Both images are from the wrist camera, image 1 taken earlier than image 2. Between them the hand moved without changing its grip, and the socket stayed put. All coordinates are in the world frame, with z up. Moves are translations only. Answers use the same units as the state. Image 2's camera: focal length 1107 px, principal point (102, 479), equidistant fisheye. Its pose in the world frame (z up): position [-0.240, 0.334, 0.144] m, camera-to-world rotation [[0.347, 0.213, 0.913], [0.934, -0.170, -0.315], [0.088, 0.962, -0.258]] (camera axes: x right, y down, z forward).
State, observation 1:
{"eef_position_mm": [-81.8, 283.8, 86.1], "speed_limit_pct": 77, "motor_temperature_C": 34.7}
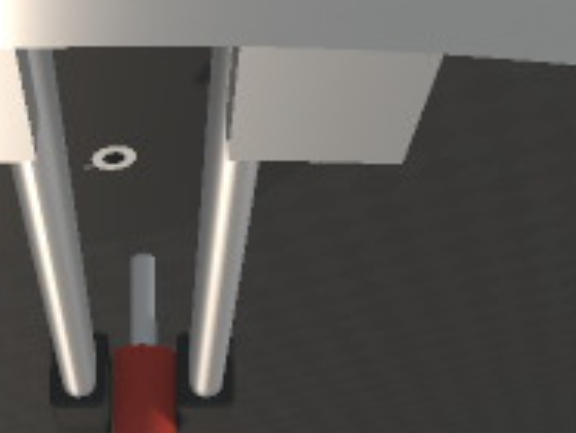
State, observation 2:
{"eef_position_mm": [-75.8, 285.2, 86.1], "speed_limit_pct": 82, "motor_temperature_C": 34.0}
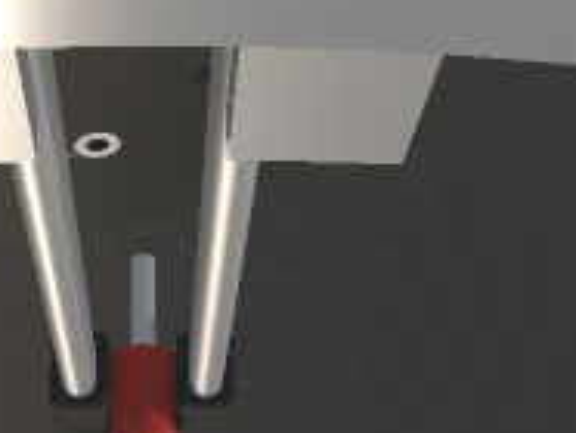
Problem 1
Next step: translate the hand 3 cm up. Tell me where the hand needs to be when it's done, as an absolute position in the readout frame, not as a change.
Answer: [-75.8, 285.2, 116.1]
